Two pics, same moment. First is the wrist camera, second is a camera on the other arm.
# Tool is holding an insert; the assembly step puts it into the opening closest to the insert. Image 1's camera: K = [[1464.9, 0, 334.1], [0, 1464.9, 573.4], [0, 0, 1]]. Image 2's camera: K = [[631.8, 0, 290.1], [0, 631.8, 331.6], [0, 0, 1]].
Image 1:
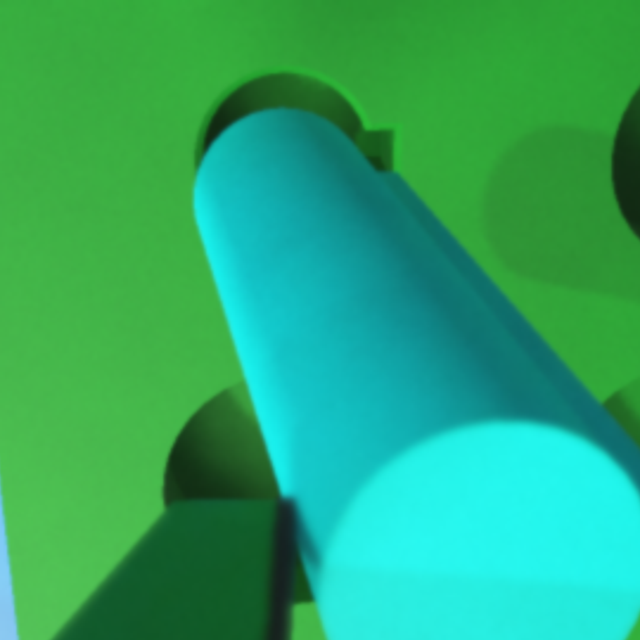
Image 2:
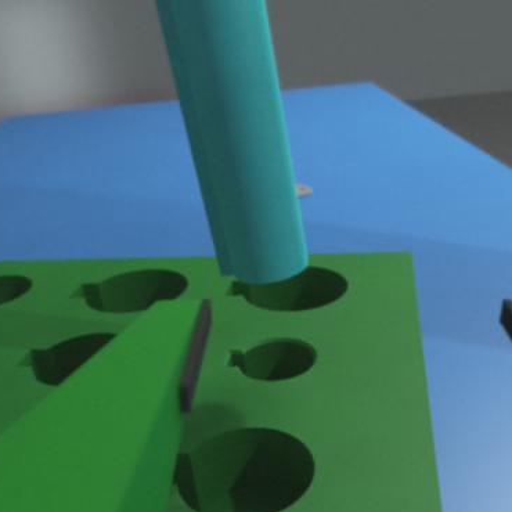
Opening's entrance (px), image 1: [286, 161]
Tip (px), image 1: [282, 199]
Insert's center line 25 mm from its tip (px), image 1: [314, 258]
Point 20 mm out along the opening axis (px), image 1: [292, 197]
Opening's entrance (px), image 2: [276, 358]
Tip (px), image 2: [271, 267]
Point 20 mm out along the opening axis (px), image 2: [270, 298]
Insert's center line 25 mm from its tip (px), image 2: [253, 178]
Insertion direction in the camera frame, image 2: [0.07, 0.87, 0.48]
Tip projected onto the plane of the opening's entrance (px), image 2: [280, 362]
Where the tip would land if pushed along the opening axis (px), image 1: [274, 143]
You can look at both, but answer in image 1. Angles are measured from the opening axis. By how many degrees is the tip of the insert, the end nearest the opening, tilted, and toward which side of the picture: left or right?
5° to the left
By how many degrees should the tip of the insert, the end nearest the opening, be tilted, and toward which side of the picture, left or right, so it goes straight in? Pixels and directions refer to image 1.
5° to the right
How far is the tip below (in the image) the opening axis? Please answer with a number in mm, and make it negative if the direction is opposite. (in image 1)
-2.5
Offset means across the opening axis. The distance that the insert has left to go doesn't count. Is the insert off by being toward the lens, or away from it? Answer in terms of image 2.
Toward the lens, 2.7 mm.
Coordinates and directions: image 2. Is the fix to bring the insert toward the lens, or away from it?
Away from the lens, 2.7 mm.
